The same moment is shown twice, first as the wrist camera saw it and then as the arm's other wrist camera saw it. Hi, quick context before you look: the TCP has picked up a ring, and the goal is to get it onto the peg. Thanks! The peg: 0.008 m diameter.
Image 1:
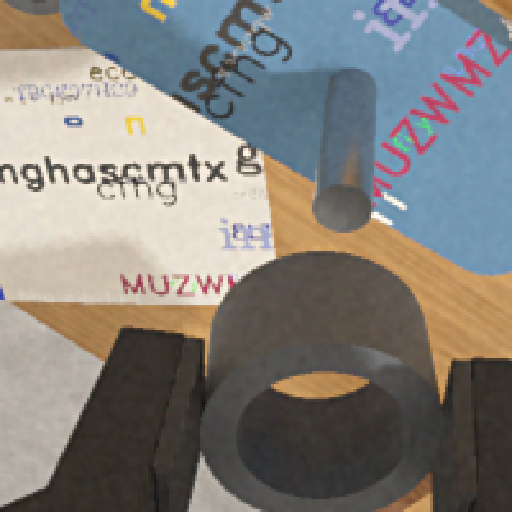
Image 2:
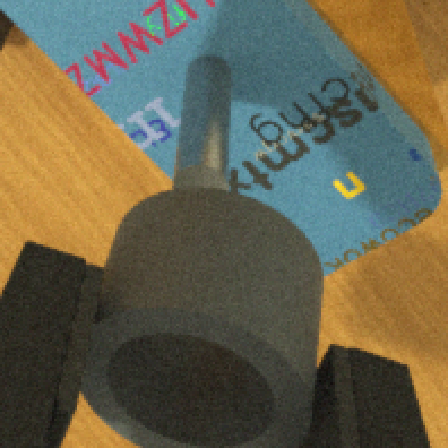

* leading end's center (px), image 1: x=318, y=340
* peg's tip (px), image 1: x=342, y=209
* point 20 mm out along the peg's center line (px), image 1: x=333, y=310
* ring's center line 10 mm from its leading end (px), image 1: x=320, y=392
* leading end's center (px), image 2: x=216, y=265
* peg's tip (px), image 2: x=200, y=187
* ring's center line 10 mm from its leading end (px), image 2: x=202, y=332
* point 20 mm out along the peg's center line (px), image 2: x=192, y=287
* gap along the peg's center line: 20 mm
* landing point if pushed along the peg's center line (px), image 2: x=221, y=165
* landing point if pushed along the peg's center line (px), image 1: x=329, y=236

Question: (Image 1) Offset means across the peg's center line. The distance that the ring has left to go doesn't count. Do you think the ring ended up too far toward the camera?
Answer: No

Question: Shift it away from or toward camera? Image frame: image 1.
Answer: Toward

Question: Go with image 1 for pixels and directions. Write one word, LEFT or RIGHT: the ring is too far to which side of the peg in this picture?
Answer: LEFT

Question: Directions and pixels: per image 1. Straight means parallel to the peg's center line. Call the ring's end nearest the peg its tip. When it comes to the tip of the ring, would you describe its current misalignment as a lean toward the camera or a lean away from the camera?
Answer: Away

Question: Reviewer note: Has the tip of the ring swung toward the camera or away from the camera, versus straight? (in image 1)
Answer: The tip has swung 8° away from the camera.

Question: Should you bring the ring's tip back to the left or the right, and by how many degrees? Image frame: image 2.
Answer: The left, 7°

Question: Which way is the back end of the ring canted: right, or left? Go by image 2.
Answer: It's canted left.
